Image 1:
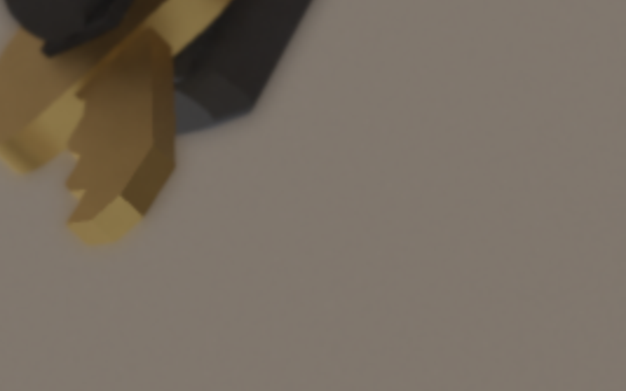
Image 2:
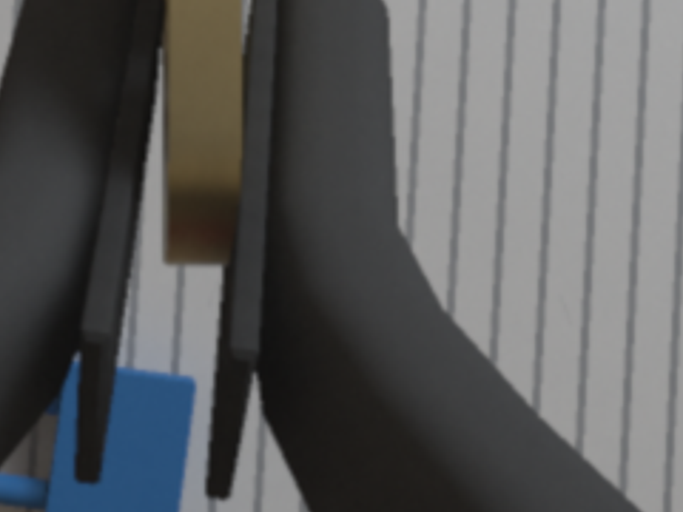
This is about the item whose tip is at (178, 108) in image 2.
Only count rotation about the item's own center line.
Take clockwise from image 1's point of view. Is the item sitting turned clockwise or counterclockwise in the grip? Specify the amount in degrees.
6° clockwise
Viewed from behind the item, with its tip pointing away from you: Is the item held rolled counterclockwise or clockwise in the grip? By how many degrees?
6° counterclockwise
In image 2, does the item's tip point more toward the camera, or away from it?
away
